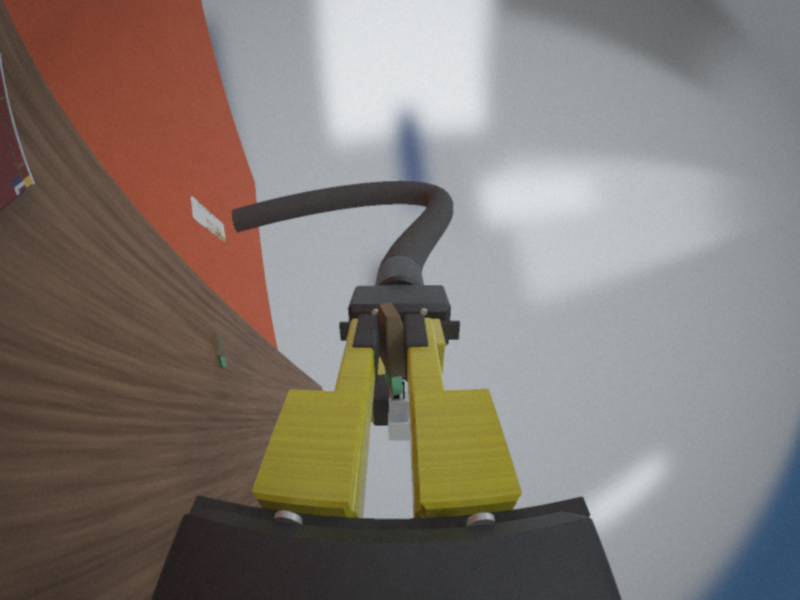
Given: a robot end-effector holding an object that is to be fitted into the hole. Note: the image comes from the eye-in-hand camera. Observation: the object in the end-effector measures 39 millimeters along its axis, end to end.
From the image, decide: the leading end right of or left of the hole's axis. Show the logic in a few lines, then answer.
Leading end at (393, 386), hole at (399, 390)
Gap along the axis ≈ 1.5 mm
Pushed straight in, it lands at (393, 388)
Its miss has a component of 5.6 px left
Scale that way ≈ 2.23 px/mm
Offset = 5.6 / 2.23 = 2.5 mm
So: Left
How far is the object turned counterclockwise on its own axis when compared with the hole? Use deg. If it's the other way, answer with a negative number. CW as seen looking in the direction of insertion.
+17
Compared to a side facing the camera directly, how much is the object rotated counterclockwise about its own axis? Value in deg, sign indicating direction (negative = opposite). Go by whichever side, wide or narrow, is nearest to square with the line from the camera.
+14
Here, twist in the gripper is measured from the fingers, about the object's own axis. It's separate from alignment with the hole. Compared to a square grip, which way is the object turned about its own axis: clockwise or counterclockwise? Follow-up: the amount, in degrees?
17° counterclockwise
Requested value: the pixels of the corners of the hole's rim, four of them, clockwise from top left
(393, 381), (404, 381), (405, 399), (393, 399)
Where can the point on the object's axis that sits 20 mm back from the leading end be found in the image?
(391, 350)
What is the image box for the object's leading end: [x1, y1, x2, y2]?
[385, 377, 402, 396]
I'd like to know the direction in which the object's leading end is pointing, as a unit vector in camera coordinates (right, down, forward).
[0.03, 0.88, 0.47]
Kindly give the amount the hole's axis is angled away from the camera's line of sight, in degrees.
49
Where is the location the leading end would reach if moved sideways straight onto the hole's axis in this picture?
(399, 387)
